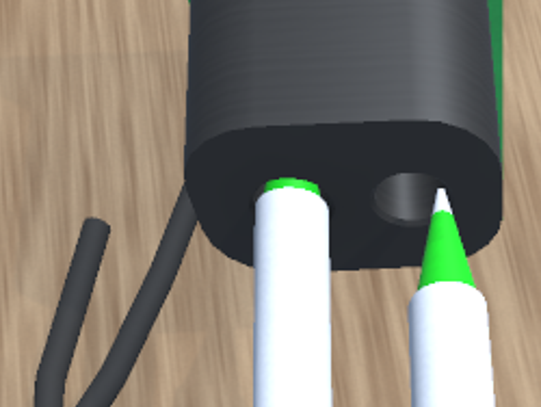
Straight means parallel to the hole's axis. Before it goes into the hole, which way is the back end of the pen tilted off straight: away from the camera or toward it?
The back end is tilted 10.0° toward the camera.
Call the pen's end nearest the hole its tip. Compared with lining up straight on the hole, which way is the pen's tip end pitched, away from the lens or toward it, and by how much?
Away from the lens, 10.0°
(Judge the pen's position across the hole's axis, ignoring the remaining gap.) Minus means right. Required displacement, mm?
4.0 mm
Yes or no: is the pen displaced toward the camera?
Yes
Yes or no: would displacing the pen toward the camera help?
No
